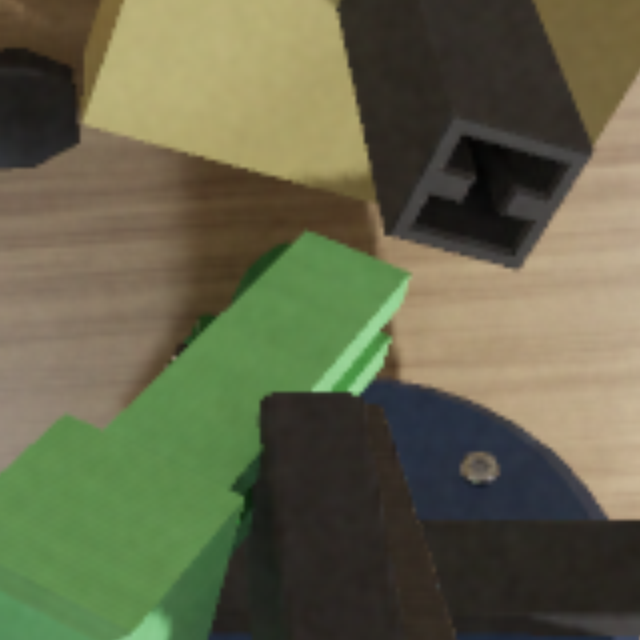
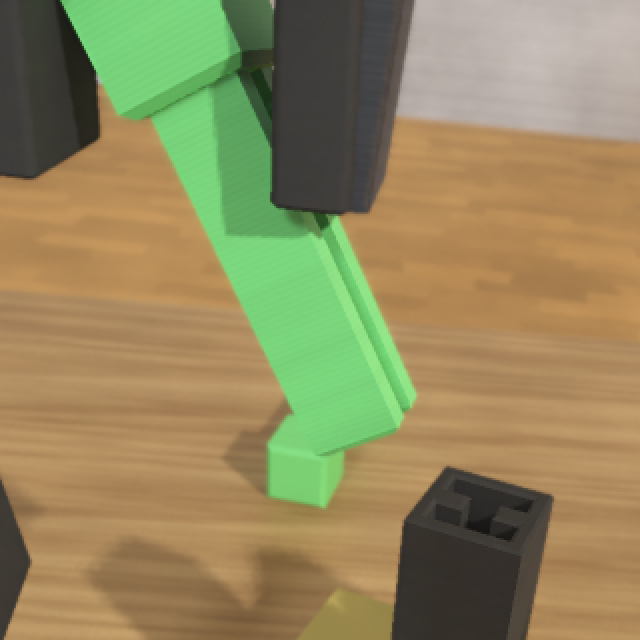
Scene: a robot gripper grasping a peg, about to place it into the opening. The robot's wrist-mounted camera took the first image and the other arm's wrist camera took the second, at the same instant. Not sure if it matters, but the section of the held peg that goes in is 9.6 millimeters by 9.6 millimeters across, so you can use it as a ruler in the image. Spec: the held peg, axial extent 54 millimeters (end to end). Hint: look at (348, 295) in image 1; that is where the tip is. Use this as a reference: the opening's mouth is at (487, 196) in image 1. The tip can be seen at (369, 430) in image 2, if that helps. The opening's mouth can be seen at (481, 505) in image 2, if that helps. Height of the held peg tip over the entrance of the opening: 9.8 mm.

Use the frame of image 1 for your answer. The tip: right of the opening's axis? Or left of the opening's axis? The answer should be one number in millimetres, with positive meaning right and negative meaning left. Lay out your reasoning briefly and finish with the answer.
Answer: Tip at (348, 295), opening at (487, 196)
Gap along the axis ≈ 9.8 mm
Pushed straight in, it lands at (336, 227)
Its miss has a component of 154.8 px left
Scale that way ≈ 11.37 px/mm
Offset = 154.8 / 11.37 = 13.6 mm
=> -13.6
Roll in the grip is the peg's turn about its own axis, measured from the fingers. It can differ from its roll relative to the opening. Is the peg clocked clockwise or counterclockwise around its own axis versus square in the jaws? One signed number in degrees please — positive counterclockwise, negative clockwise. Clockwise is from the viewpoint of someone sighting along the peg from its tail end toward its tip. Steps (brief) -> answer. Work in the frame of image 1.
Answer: Across its tip, its midline runs from (304, 277) to (392, 313)
Square in the fingers, that would run from (303, 283) to (393, 307)
So it's rolled about 9° clockwise
=> -9
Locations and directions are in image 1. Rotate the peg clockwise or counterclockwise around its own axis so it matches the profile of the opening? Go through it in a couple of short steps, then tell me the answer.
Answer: Across its tip, its midline runs from (304, 277) to (392, 313)
Matched to the opening, that would run from (307, 270) to (389, 320)
So it's rolled about 11° counterclockwise
=> clockwise
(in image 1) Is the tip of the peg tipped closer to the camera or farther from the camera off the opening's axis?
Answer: farther
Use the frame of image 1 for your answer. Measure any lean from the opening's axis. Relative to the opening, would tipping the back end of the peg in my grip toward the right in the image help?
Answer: Yes
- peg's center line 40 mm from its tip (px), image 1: (121, 547)
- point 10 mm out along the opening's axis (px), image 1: (508, 265)
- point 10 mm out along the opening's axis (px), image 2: (493, 428)
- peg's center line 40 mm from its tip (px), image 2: (196, 56)
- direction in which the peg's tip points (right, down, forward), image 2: [0.40, 0.86, 0.31]
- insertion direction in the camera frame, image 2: [-0.09, 0.85, 0.52]
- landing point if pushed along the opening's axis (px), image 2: (363, 507)
